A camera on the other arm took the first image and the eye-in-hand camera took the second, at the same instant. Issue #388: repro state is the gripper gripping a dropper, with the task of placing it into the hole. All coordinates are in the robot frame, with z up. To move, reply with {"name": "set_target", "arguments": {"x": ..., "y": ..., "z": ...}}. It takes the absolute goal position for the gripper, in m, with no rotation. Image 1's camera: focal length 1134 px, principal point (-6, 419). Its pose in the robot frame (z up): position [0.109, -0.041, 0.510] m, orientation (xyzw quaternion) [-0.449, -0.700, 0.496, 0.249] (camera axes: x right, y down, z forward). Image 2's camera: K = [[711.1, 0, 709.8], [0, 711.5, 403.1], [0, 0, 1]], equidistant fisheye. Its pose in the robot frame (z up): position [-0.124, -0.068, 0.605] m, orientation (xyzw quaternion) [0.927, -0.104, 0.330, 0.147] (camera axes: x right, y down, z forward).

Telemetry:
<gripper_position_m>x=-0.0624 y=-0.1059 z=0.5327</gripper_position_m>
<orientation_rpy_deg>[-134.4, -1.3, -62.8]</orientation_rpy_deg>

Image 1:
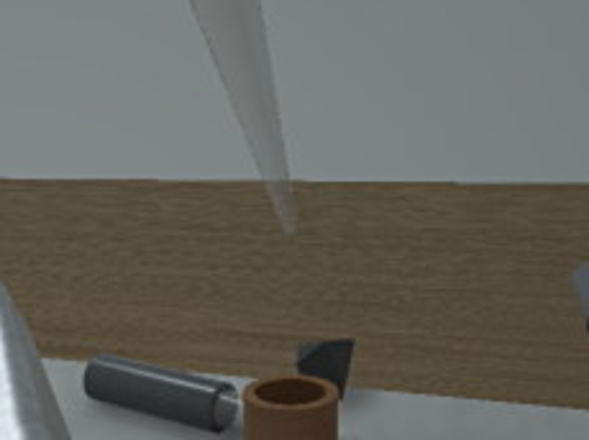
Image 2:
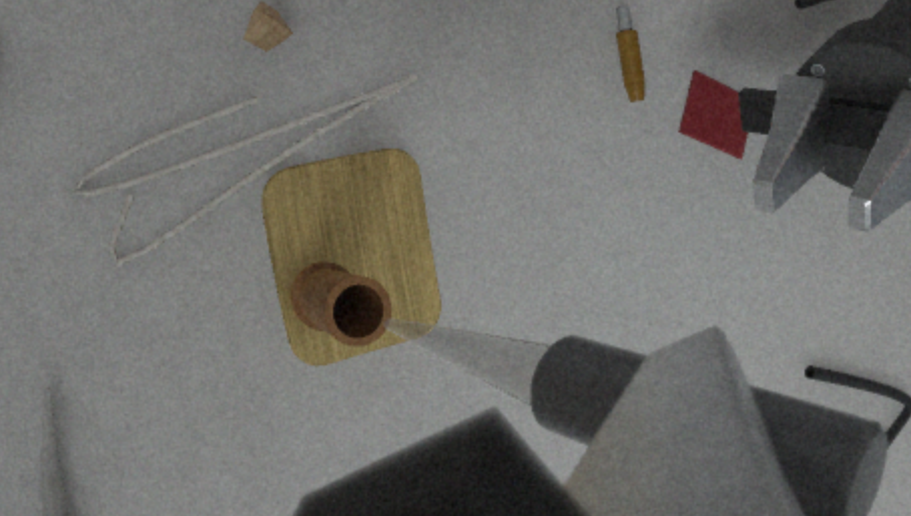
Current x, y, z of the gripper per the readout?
x=-0.0624 y=-0.1059 z=0.5327
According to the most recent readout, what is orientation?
[-134.4, -1.3, -62.8]
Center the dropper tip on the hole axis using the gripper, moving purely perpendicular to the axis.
{"name": "set_target", "arguments": {"x": -0.0625, "y": -0.1061, "z": 0.5327}}
